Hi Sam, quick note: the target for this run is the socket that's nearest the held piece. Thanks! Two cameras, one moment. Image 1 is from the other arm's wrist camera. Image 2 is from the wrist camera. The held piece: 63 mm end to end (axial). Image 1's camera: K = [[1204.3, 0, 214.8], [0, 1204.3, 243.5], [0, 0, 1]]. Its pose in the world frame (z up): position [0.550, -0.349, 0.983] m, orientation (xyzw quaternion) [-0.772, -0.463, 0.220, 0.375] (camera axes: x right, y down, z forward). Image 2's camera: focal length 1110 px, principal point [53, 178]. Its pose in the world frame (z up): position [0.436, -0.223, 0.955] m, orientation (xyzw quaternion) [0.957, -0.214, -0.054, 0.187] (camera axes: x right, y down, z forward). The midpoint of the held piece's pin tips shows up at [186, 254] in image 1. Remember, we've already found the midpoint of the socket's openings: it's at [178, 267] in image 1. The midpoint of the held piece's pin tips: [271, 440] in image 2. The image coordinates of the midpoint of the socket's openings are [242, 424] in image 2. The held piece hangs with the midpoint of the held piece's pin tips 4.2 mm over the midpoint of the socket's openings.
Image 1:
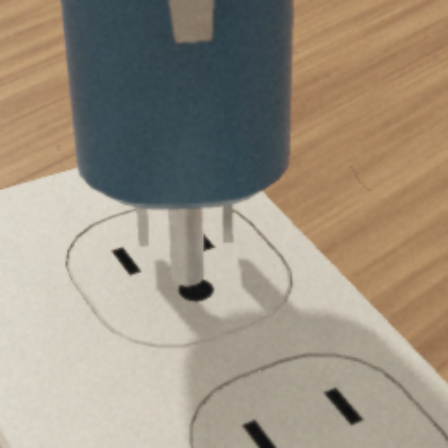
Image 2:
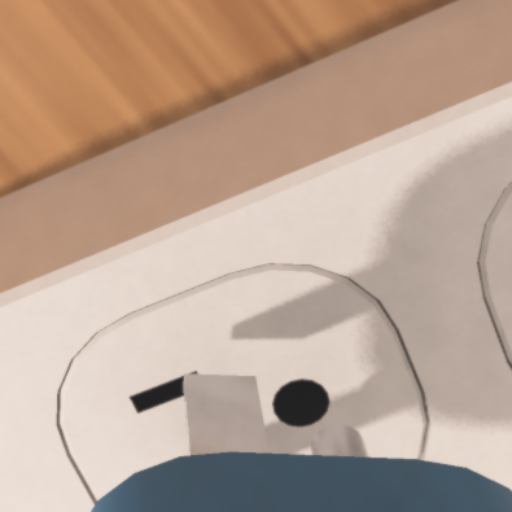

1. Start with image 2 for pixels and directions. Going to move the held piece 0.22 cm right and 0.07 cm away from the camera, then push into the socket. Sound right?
Not yet. That move goes the wrong way. Swing the held piece's tail end 2.6 deg right, pivoting on its leading end. Twist it 25.5 deg counterclockwise, as seen from its tail end. Shift the held piece 0.22 cm left and 0.07 cm away from the camera. Then guide it straight in.
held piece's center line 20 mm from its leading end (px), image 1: [182, 139]
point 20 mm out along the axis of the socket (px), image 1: [176, 159]
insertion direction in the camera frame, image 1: [-0.01, 0.78, 0.62]
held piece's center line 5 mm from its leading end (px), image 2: [278, 475]
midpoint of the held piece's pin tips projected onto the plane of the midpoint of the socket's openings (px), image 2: [264, 414]
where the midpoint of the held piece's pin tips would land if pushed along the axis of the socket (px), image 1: [186, 275]
